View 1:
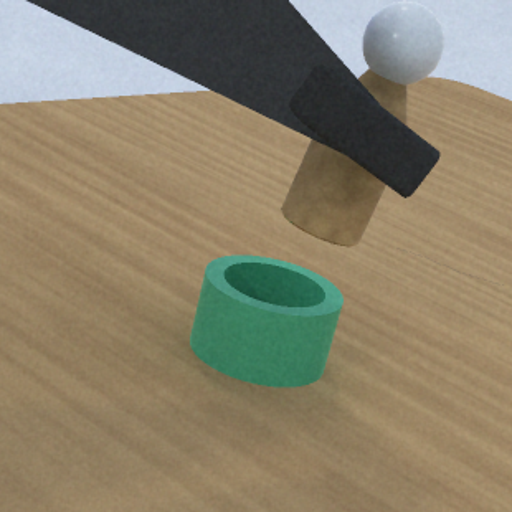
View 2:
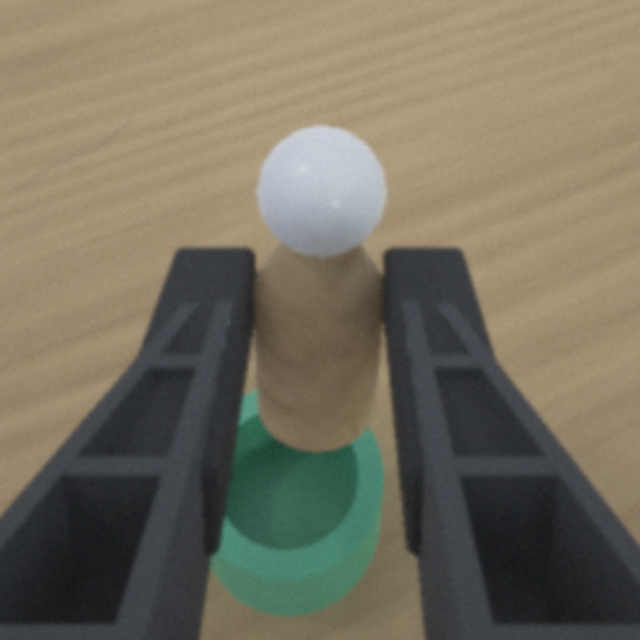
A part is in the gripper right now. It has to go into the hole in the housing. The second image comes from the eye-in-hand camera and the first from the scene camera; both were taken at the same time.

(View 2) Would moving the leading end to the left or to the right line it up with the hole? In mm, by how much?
4.1 mm left
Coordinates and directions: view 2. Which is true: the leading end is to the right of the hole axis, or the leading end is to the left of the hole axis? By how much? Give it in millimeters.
4.1 mm right
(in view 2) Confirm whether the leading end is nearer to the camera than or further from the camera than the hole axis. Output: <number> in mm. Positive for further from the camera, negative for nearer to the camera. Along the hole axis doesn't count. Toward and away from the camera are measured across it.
+3.2
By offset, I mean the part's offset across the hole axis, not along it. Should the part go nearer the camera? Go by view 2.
Yes
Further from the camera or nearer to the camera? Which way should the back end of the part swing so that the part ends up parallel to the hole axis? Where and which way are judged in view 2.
Nearer
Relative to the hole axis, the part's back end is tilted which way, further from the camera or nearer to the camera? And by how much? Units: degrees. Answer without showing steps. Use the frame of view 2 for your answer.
10° further
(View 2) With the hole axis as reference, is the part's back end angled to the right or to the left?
Right
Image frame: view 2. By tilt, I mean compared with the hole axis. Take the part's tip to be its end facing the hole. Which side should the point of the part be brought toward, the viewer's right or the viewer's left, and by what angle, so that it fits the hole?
The viewer's right, 2°
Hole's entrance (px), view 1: (274, 284)
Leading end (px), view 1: (319, 227)
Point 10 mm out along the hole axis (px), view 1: (287, 231)
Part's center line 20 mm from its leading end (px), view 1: (368, 119)
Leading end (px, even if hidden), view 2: (316, 400)
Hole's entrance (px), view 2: (287, 473)
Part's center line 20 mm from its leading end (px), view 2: (319, 283)
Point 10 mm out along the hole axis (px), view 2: (284, 438)
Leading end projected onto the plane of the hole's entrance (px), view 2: (317, 446)
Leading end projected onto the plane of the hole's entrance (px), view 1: (301, 294)
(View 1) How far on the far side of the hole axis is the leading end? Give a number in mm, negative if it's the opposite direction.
-1.6
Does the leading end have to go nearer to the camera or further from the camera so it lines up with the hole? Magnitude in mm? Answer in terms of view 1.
1.6 mm further
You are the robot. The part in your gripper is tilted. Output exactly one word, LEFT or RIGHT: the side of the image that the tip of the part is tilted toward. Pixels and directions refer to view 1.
LEFT
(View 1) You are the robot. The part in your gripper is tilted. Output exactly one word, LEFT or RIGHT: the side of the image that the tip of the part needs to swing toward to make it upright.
RIGHT
